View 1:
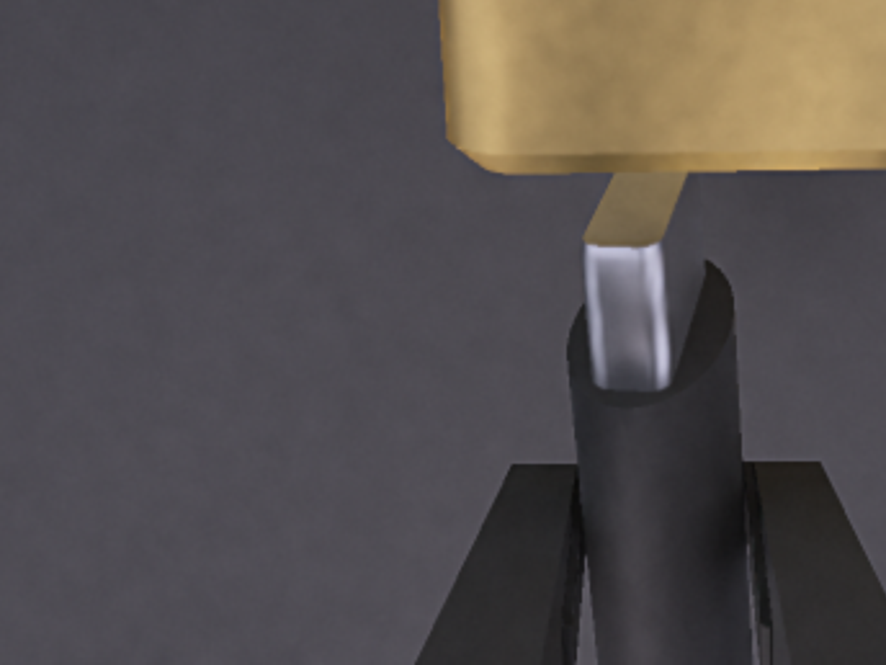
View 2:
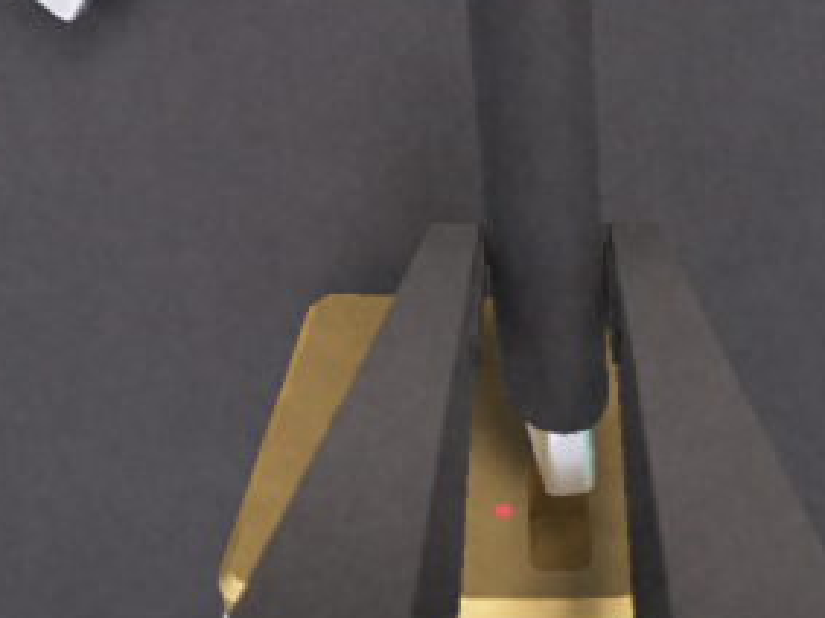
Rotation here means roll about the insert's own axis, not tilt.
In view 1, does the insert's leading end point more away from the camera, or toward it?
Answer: Toward
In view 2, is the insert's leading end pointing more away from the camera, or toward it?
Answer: Away
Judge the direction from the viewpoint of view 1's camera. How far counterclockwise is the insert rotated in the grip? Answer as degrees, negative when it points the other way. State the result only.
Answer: -11
